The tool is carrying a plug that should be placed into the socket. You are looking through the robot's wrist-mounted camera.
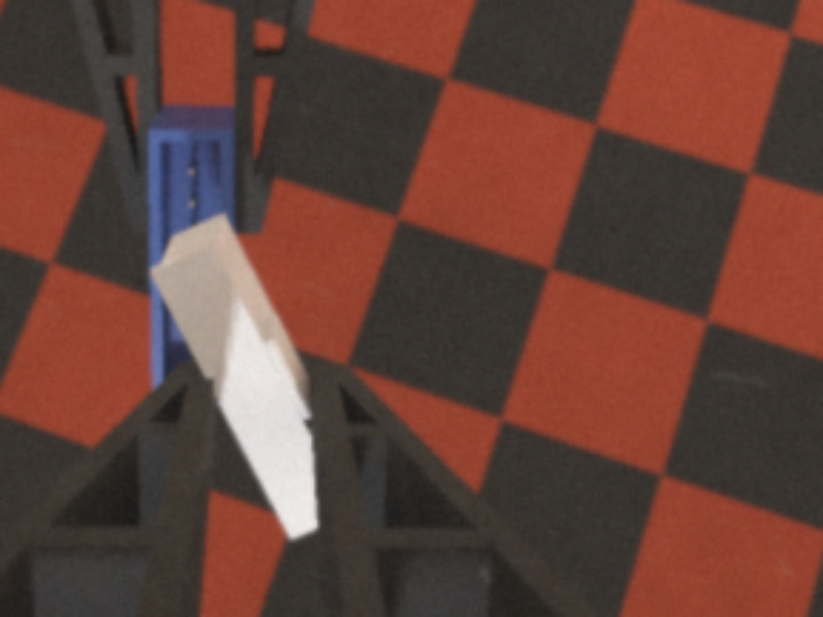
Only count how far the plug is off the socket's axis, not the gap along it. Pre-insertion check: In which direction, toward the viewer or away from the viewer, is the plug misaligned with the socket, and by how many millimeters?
Away from the viewer, 5.1 mm

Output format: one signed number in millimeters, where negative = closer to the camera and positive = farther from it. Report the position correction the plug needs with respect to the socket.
-5.1

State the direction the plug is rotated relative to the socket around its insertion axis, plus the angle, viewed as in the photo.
counterclockwise, 26°

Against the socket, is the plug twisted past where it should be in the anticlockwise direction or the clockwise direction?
anticlockwise

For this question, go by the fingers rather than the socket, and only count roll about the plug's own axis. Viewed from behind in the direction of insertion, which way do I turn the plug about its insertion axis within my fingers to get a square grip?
Clockwise

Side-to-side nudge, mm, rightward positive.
-9.3 mm
